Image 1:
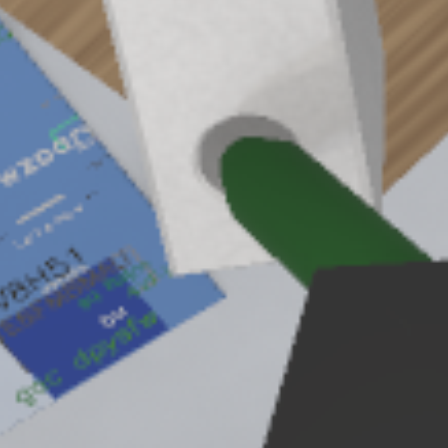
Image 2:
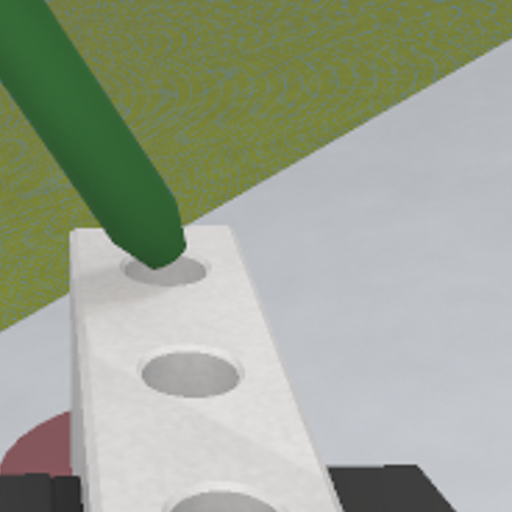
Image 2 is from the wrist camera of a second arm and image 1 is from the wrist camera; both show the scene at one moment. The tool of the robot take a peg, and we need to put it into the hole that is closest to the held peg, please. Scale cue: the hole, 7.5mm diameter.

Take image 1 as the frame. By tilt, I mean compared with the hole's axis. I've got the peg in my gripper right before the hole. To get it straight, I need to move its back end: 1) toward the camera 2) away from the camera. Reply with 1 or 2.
2

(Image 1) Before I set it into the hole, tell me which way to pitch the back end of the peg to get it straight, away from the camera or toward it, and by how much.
Away from the camera by 11.4°

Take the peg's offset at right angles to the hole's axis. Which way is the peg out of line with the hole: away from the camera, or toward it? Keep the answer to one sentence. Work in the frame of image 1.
It is out of line toward the camera.

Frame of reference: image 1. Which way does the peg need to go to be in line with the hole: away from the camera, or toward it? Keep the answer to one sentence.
It needs to go away from the camera.

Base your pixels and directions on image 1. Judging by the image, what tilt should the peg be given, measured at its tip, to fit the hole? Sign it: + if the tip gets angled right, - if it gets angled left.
30.3°

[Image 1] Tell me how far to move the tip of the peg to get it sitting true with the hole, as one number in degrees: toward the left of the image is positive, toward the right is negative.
-30.3°

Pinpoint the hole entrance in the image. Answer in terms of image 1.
(248, 161)

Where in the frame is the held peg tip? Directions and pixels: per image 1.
(244, 161)

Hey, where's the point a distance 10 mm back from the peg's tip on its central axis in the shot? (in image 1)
(311, 222)

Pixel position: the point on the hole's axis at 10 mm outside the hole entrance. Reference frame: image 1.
(238, 248)

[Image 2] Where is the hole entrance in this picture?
(165, 266)

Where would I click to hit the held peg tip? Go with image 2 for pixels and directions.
(167, 254)

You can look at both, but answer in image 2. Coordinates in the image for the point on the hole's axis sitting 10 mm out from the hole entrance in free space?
(167, 163)

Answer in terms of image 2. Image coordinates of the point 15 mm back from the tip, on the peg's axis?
(77, 122)

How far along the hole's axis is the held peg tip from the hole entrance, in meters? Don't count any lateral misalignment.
0.0017 m

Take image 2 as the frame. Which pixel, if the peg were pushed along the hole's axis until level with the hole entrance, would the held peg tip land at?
(166, 272)

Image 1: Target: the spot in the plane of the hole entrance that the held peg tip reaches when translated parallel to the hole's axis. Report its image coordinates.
(245, 147)
